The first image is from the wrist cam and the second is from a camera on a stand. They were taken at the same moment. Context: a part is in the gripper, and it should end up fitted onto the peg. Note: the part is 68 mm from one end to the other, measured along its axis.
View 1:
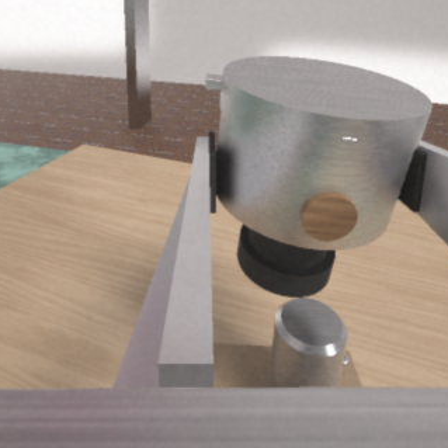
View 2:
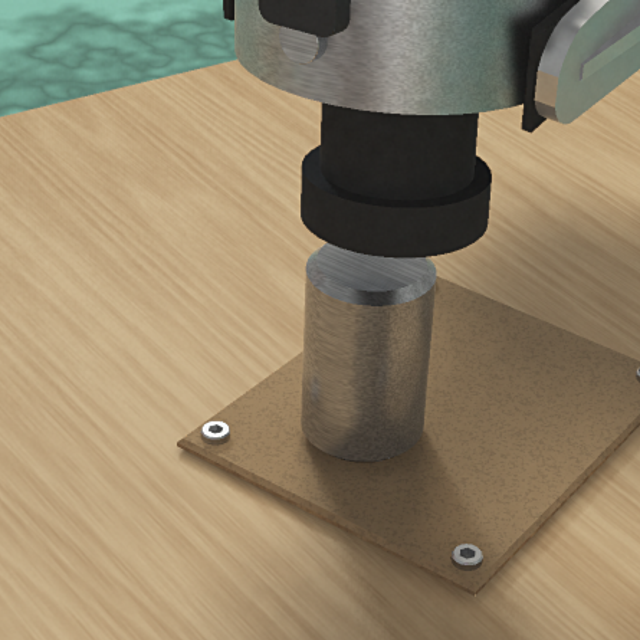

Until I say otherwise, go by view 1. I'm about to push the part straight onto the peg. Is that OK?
No. Swing the part's back end 5 degrees to the left and 4 degrees away from the viewer, pivoting on its leading end. Move the part 12.3 mm to the right and 6.1 mm toward the viewer. Then push it straight on.
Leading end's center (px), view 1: (282, 260)
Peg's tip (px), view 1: (311, 320)
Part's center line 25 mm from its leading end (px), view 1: (295, 203)
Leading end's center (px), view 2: (394, 218)
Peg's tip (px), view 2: (372, 261)
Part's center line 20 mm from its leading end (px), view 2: (400, 112)
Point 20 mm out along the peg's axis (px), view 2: (377, 169)
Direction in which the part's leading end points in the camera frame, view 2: [-0.09, 0.88, 0.47]
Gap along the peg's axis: 17.7 mm
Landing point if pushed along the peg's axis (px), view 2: (389, 300)
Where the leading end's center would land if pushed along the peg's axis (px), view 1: (278, 299)
